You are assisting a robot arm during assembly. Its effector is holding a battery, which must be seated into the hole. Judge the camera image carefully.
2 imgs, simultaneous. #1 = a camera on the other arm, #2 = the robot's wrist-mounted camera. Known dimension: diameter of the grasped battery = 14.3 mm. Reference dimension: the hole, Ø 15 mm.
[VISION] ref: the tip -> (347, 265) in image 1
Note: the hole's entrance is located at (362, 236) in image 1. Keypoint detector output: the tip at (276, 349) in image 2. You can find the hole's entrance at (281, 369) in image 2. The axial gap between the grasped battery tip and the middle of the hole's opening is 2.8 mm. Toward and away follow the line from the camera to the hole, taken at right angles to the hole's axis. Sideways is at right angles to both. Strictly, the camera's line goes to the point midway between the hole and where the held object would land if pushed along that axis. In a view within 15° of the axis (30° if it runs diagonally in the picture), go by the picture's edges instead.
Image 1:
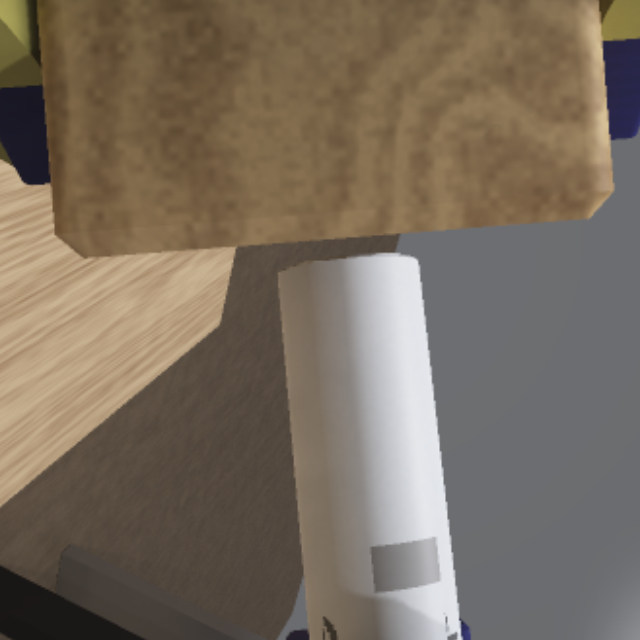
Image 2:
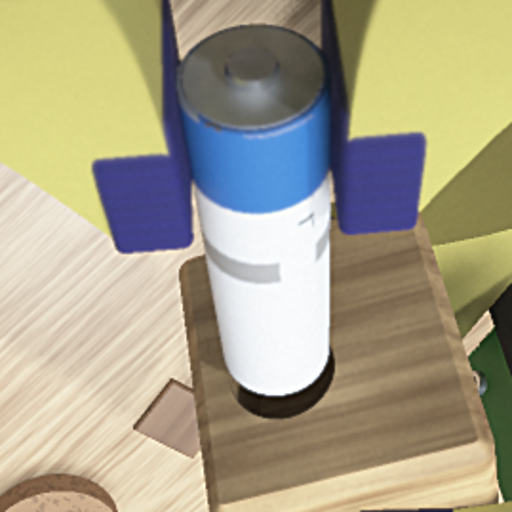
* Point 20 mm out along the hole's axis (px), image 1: (377, 433)
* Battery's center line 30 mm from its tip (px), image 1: (378, 574)
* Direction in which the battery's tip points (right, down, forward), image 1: [-0.10, -0.98, 0.19]
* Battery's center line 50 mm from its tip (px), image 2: (252, 74)
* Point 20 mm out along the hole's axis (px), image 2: (244, 293)
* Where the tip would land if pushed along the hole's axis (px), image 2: (280, 358)
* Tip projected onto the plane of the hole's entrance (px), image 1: (345, 237)

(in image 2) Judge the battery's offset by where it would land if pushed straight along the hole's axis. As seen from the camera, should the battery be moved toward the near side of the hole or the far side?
near

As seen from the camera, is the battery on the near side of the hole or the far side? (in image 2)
far

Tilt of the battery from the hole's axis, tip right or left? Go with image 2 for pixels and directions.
Left

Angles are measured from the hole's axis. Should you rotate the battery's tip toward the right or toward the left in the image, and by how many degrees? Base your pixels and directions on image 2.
Toward the right, 10°
